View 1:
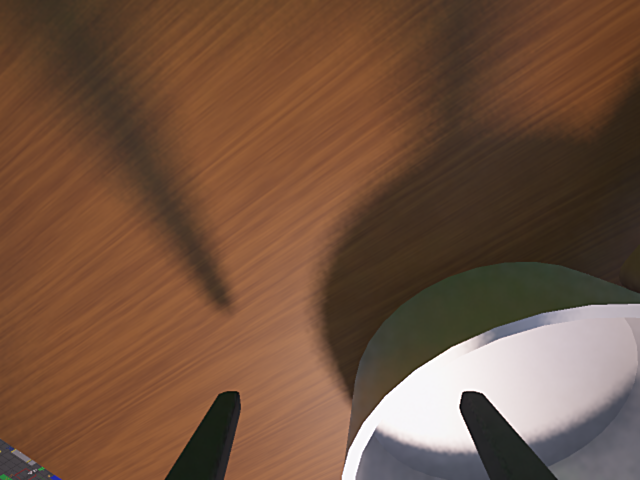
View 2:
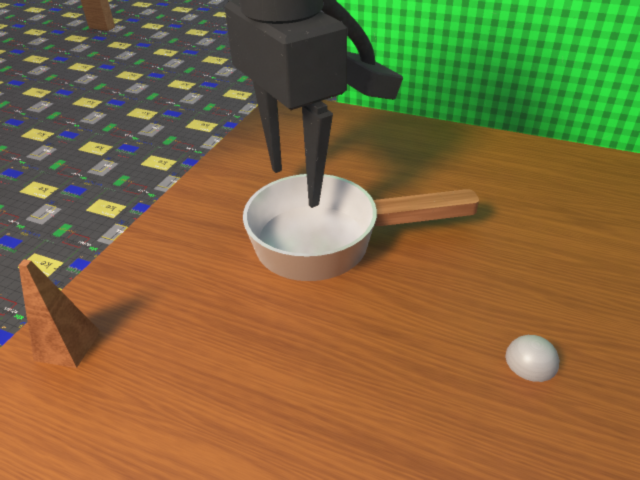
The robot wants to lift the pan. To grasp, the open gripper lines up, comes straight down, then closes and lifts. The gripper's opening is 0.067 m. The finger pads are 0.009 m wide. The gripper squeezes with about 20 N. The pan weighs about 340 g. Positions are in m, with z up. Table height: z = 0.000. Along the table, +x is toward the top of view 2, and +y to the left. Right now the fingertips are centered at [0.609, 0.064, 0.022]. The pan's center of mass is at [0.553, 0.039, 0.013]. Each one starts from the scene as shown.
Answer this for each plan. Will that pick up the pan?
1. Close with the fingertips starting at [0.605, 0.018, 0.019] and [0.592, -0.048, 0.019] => No
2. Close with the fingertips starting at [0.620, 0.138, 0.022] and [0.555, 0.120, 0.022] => No
